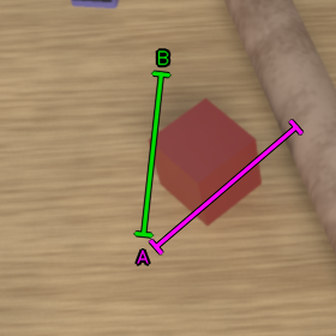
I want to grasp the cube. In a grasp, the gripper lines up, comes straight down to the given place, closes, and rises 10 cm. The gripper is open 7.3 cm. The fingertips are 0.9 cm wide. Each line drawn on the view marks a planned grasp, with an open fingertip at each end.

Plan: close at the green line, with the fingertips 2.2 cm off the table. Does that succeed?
No
